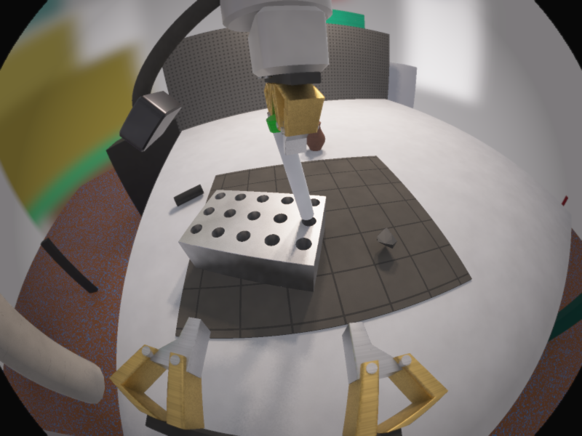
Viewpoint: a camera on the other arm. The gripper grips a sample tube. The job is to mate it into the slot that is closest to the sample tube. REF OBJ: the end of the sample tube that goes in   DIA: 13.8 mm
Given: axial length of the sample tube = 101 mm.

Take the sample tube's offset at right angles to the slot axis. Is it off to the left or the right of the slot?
left
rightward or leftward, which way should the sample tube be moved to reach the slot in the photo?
rightward
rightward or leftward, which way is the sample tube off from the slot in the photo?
leftward
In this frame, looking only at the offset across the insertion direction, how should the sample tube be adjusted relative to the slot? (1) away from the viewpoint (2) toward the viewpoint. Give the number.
2
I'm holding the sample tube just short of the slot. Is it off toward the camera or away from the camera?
It's off away from the camera.
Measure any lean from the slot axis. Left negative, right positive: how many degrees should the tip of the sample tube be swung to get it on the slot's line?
-10°
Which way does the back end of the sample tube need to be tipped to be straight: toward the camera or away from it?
The back end needs to be tipped away from the camera.
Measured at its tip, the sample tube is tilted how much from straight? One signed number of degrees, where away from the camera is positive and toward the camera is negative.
+3°
